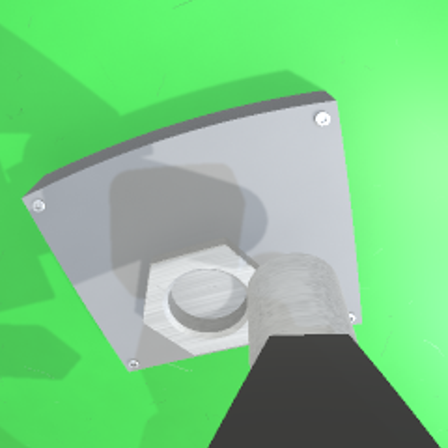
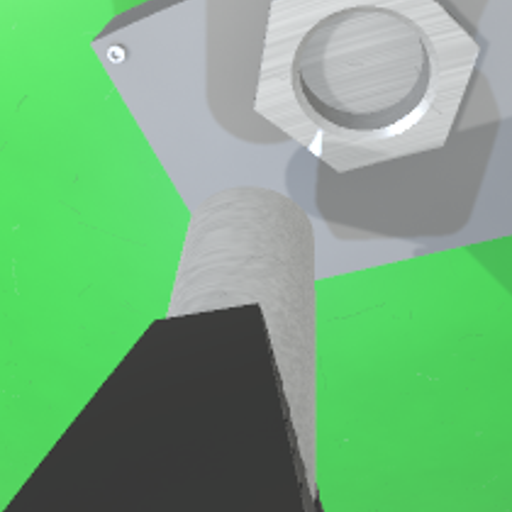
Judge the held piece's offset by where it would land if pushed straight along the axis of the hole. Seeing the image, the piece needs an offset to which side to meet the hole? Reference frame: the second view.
The right

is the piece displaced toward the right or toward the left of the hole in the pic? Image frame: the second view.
toward the left

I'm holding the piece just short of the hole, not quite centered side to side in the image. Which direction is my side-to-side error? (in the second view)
Leftward.

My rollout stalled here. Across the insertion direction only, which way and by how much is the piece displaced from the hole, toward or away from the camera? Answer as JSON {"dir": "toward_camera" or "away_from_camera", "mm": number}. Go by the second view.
{"dir": "away_from_camera", "mm": 27.5}

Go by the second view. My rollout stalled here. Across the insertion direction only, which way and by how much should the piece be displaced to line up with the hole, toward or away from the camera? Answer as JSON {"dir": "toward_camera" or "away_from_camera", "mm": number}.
{"dir": "toward_camera", "mm": 27.5}

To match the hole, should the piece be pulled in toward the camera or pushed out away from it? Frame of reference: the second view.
Pulled in
